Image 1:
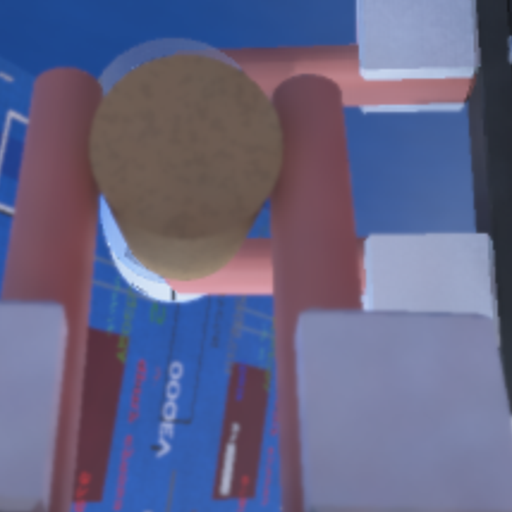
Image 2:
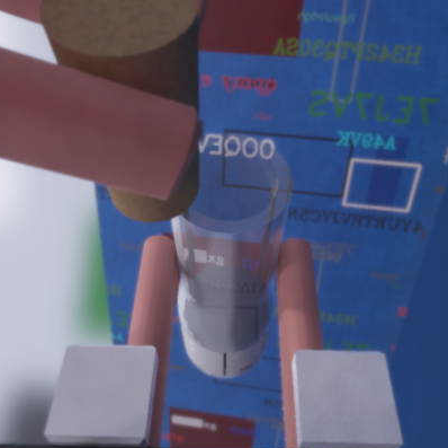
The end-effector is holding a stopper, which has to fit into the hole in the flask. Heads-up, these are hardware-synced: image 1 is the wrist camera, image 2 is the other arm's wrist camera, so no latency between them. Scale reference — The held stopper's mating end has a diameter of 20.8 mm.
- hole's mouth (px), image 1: (173, 118)
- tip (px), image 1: (184, 218)
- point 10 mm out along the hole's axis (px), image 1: (173, 97)
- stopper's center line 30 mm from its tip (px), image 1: (185, 166)
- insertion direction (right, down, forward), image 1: [0.00, 0.31, 0.95]
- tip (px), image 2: (154, 185)
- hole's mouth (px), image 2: (229, 180)
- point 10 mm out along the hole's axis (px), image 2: (230, 147)
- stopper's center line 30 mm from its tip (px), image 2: (131, 64)
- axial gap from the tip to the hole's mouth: 0.01 cm
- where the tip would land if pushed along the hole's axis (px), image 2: (154, 186)
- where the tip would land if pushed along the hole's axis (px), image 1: (184, 218)
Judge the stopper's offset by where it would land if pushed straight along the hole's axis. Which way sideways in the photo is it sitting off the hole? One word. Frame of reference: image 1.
right
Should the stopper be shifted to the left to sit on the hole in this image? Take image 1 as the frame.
Yes
